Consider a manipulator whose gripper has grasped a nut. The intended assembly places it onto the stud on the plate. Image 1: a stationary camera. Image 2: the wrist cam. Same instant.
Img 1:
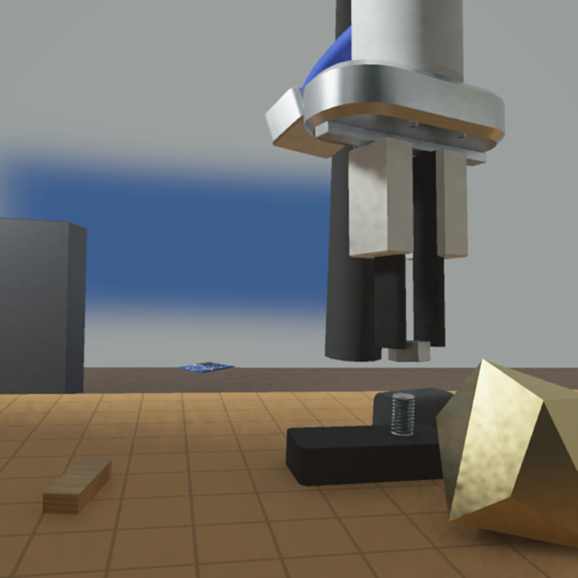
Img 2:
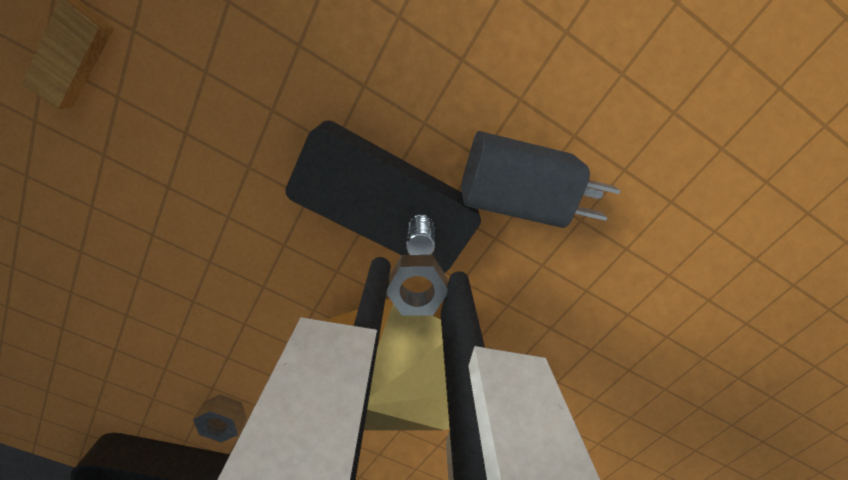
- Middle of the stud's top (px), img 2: (420, 247)
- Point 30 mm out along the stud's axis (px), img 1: (406, 340)
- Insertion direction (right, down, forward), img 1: [-0.04, 1.00, 0.04]
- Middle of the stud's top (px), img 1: (403, 395)
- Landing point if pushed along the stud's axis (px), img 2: (418, 253)
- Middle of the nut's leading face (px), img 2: (417, 278)
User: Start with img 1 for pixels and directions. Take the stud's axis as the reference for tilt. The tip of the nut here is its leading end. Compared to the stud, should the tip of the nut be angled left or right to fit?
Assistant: Left.
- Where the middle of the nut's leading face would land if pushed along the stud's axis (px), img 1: (407, 396)
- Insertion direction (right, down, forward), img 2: [0.02, -0.45, 0.89]
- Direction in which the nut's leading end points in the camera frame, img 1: [0.00, 1.00, -0.04]
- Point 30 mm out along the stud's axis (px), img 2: (418, 287)
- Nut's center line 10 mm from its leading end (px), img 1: (408, 341)
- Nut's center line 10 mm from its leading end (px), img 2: (417, 291)
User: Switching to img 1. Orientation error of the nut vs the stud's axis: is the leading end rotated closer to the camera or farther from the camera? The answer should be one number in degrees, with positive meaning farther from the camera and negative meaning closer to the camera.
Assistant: -4
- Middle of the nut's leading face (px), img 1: (409, 360)
